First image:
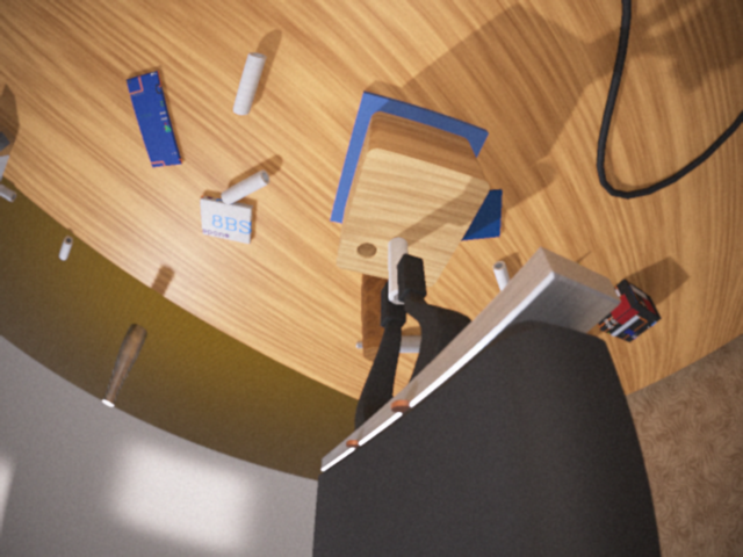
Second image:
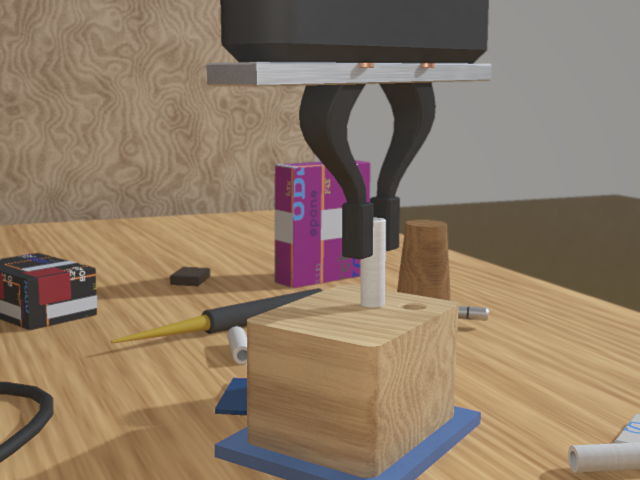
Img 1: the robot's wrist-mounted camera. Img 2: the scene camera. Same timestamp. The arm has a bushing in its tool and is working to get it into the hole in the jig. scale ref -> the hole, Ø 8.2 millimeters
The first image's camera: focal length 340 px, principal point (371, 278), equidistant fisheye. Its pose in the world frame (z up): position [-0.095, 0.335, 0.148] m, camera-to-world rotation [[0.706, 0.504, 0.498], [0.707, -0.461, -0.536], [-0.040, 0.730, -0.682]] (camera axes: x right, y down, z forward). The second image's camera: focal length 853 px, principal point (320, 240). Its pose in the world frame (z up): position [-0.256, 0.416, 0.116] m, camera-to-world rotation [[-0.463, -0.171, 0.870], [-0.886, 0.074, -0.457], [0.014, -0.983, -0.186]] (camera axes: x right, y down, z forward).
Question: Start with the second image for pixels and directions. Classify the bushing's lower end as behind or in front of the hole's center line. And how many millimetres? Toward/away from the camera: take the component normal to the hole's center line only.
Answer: 1.6 mm in front

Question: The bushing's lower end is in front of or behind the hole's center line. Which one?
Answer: in front
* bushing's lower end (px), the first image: (398, 245)
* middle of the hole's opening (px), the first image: (367, 251)
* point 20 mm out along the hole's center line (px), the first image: (364, 286)
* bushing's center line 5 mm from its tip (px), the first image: (398, 253)
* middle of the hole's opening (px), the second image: (412, 306)
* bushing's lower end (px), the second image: (372, 304)
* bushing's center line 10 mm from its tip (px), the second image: (372, 274)
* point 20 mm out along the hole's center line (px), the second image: (414, 246)
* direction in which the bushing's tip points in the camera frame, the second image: [0.01, 0.98, 0.19]
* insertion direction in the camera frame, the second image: [-0.01, 0.98, 0.19]
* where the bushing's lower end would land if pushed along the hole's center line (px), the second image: (372, 305)
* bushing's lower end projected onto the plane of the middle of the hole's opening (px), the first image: (398, 244)

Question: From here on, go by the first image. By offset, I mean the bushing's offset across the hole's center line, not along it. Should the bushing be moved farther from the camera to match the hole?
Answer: Yes
